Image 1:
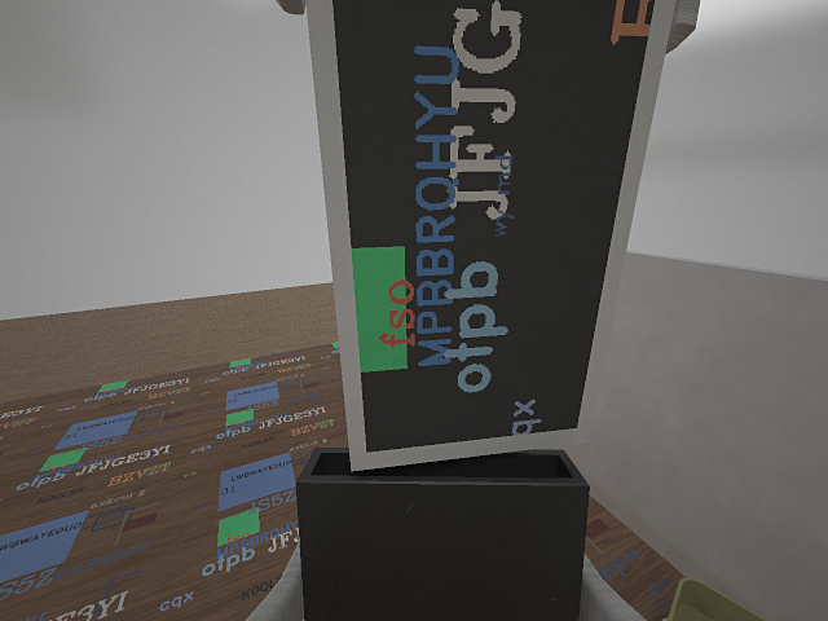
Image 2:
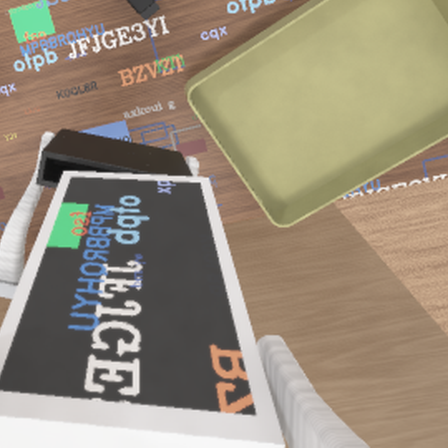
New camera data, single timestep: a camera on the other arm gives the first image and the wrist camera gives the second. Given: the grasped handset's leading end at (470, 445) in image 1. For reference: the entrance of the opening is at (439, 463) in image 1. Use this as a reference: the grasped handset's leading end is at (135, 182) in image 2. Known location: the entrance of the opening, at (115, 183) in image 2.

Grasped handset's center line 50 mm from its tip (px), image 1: (481, 245)
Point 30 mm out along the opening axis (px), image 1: (440, 344)
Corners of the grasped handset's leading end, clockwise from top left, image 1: (351, 448), (571, 423), (588, 442), (351, 471)
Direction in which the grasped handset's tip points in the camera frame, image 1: [0.01, 0.94, 0.35]
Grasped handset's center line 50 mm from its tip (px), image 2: (130, 260)
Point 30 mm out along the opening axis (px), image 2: (112, 207)
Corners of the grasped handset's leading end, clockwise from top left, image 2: (64, 170), (208, 177), (207, 194), (64, 187)
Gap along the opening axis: 3.1 mm
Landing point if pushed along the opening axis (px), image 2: (134, 180)
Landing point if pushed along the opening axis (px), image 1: (470, 457)

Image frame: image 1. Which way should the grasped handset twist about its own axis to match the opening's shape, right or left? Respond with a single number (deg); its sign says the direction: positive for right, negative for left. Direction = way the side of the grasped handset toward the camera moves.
-10

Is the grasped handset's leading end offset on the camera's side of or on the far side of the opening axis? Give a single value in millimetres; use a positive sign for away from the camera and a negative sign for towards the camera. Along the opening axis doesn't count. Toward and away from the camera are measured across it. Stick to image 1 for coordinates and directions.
3.7

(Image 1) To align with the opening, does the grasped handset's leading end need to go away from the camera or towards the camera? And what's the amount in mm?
Towards, 3.7 mm

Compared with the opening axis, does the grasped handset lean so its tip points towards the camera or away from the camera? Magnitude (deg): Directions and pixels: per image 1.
Away, 11°

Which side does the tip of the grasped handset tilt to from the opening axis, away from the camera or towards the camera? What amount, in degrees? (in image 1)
Away, 11°

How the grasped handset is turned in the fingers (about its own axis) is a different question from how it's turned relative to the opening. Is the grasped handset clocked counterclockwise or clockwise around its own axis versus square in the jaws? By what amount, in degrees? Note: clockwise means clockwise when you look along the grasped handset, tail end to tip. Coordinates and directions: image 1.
Counterclockwise, 1°

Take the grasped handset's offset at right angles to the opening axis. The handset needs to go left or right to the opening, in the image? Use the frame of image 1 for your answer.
Left

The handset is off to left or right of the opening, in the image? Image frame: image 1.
Right

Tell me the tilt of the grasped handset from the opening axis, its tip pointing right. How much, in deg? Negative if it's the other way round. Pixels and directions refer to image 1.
-1
